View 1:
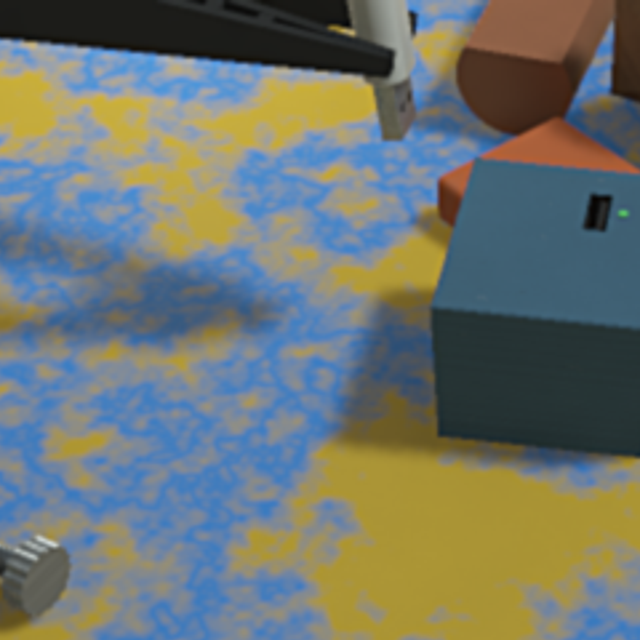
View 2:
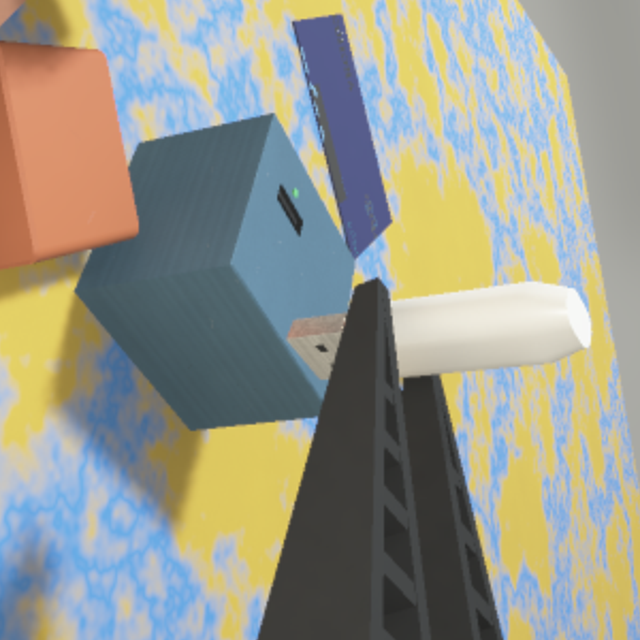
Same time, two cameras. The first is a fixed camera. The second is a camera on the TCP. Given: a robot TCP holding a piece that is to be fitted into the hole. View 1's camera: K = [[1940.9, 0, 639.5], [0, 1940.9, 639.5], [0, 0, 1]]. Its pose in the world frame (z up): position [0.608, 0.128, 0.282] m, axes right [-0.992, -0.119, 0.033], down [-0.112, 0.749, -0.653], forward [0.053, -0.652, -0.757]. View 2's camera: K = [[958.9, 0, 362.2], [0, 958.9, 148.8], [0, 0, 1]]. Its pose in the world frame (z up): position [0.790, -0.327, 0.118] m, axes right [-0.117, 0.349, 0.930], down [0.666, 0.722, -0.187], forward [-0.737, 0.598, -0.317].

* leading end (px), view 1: (399, 128)
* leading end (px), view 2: (306, 350)
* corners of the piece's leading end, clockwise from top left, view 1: (396, 116), (417, 115), (403, 141), (381, 141)
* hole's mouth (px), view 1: (597, 212)
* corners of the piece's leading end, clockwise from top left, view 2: (292, 319), (326, 360), (319, 380), (284, 339)
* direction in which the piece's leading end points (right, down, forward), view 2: [-0.84, 0.20, 0.50]
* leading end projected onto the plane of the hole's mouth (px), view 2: (242, 358)
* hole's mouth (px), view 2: (290, 210)
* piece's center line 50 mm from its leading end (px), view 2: (574, 318)

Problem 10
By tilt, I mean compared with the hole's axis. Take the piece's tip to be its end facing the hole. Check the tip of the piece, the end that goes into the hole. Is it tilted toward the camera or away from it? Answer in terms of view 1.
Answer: Toward the camera

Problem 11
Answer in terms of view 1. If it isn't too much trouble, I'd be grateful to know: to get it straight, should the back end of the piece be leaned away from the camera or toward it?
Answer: Toward
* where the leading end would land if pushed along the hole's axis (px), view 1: (403, 180)

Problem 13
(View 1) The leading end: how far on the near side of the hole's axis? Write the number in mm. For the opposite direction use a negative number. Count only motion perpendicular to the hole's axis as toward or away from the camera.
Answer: -11.6

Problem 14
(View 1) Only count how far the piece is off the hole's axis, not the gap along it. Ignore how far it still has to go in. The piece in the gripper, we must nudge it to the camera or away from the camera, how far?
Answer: To the camera, 11.6 mm.

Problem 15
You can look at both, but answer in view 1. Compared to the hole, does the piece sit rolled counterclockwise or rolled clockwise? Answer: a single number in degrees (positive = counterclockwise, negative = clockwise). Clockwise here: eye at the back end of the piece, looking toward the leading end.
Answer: -2

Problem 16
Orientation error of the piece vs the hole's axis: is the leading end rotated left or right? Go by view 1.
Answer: right

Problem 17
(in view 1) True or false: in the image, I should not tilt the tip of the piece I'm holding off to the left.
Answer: False
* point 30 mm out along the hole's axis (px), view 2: (422, 186)
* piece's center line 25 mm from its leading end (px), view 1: (378, 9)

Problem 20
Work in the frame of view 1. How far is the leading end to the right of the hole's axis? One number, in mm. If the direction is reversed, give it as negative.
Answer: -40.2

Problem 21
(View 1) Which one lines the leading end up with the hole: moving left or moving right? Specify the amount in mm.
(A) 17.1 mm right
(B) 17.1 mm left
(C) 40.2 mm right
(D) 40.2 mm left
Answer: C

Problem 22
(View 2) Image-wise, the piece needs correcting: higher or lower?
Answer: Higher
